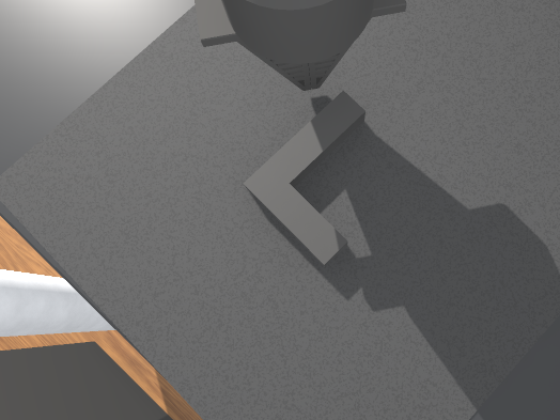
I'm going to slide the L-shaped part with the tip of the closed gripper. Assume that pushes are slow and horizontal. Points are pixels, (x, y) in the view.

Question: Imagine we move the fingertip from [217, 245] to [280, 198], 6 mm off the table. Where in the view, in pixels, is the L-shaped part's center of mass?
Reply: [306, 178]

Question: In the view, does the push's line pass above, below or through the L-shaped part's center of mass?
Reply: Through it

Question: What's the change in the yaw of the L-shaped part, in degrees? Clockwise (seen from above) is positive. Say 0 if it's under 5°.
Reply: 0
